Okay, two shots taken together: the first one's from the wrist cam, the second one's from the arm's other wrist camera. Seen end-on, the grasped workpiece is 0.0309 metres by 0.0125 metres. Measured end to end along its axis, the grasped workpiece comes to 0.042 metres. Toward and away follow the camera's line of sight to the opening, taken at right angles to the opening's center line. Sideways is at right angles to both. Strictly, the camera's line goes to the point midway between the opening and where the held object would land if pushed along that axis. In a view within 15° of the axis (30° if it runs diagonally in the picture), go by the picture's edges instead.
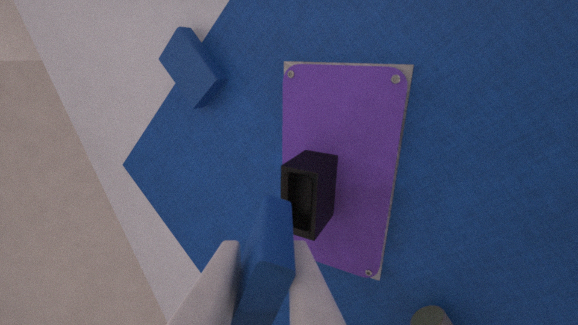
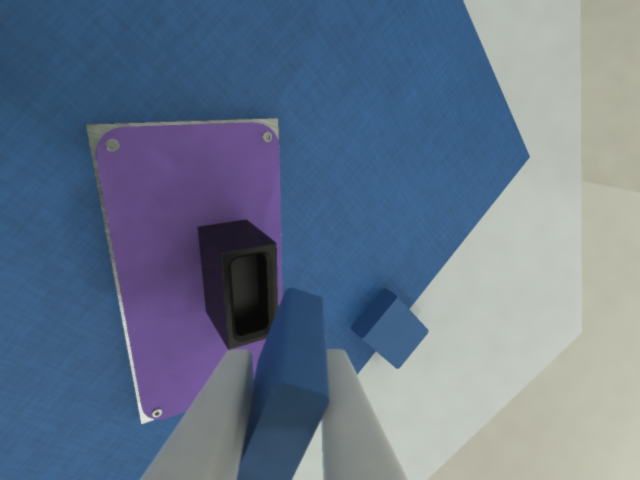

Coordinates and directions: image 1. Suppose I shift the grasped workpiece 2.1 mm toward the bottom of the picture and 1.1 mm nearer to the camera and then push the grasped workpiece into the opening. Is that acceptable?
No. Tilt the grasped workpiece's rear end 22° toward the top of the picture and 19° further from the camera, pivoting on its leading end. Roll it 20° anticlockwise, as seen from its rear end. Then make that move, and slide it straight in.
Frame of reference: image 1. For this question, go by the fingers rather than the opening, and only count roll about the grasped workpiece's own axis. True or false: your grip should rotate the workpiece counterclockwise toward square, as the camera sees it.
True
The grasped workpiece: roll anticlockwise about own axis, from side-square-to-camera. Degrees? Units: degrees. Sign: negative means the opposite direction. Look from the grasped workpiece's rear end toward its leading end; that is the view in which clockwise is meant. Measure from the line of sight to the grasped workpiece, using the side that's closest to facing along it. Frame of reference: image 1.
-15
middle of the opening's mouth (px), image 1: (297, 204)
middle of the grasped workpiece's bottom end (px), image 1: (267, 227)
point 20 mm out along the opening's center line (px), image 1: (278, 222)
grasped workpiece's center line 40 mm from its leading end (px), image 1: (261, 297)
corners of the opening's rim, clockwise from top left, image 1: (286, 173), (310, 178), (308, 233), (285, 227)
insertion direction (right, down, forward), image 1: [0.46, -0.31, 0.83]
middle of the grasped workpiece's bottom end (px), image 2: (289, 333)
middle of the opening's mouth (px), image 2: (252, 297)
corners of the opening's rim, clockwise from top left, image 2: (231, 261), (268, 254), (270, 330), (237, 339)
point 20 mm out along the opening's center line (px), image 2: (275, 324)
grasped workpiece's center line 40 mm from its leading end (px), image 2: (280, 434)
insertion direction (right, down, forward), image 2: [-0.50, -0.32, 0.81]
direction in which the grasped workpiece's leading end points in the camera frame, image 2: [-0.02, -0.36, 0.93]
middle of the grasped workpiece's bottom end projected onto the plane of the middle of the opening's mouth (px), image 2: (258, 297)
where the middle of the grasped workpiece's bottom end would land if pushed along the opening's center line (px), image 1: (293, 202)
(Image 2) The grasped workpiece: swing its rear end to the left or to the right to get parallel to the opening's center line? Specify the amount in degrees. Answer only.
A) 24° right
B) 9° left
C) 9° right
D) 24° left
A
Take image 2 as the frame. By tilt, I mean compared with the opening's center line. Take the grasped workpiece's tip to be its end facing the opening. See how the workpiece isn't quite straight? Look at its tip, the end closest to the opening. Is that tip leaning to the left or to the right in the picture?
Right
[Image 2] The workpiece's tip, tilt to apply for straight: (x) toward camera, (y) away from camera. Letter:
x
